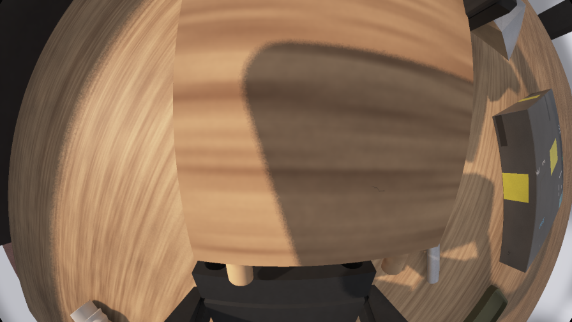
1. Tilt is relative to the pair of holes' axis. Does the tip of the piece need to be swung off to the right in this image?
Yes.
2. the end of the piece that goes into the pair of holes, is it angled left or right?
left
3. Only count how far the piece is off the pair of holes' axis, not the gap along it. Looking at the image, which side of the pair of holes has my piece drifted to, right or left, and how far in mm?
Right, 8.3 mm
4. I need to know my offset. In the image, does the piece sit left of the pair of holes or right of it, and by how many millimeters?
Right of it, 8.3 mm
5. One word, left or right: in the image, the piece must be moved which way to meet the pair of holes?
left
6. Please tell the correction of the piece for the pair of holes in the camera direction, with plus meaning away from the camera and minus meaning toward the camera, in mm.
+5.6 mm
